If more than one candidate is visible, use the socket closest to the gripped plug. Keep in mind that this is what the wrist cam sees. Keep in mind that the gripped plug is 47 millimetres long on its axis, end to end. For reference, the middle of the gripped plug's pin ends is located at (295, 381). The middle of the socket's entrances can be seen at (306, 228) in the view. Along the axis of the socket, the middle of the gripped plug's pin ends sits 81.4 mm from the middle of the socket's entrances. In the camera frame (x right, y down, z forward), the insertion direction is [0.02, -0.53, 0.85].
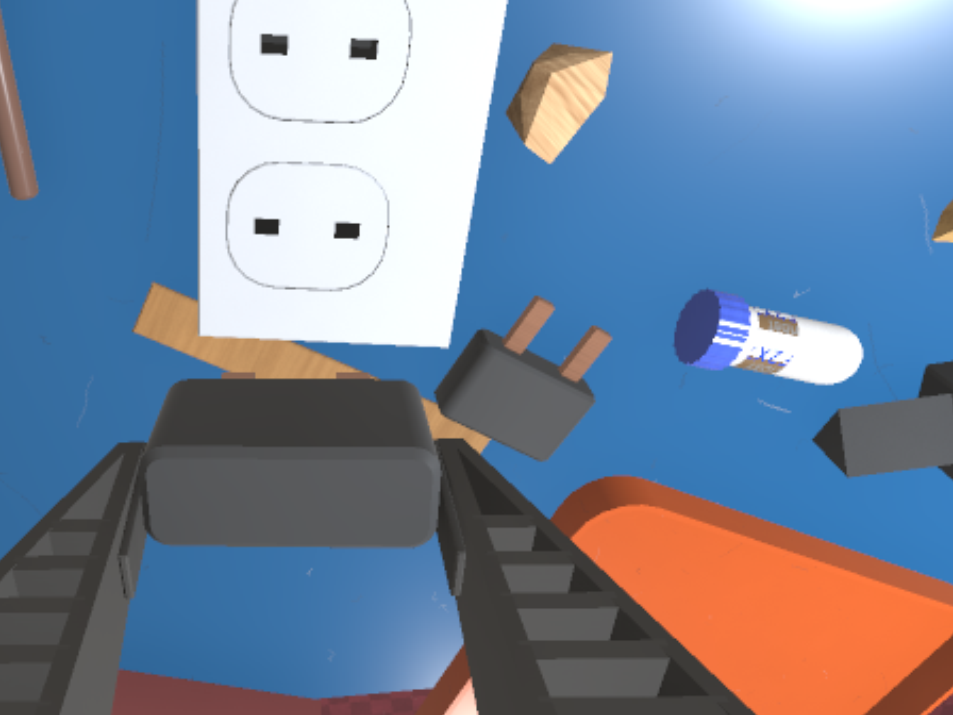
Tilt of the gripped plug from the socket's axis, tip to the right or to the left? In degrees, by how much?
1.3° right
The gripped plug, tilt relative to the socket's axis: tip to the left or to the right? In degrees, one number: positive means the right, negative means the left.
1.3
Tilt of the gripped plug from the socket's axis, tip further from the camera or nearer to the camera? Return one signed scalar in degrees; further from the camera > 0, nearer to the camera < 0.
6.8
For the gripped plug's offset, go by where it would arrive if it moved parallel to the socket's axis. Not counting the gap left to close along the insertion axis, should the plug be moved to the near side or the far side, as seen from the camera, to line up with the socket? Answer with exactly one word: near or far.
near
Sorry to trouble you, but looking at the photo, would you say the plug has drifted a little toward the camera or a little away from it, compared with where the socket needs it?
away
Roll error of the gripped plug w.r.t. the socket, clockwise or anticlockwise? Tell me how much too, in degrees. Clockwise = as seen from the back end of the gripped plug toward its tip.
3.7° anticlockwise
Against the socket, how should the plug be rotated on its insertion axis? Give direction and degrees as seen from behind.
Clockwise 3.7°
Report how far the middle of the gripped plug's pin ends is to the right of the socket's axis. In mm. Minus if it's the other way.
-3.6
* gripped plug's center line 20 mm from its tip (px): (293, 424)
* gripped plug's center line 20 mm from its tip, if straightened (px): (296, 436)
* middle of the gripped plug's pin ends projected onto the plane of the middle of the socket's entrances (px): (294, 237)
